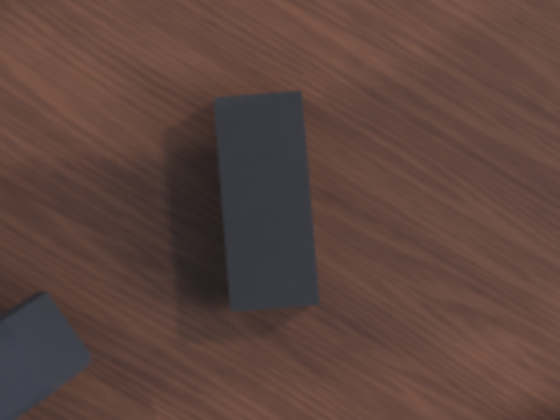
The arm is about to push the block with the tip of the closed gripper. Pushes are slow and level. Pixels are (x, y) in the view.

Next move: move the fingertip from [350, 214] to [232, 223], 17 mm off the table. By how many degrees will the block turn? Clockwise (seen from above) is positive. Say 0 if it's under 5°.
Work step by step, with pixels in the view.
In the view, it goes mostly left.
The center of mass is at [265, 200].
The push's line passes below the center of mass.
Pushing left, below the center of mass, turns it clockwise.
Answer: 36
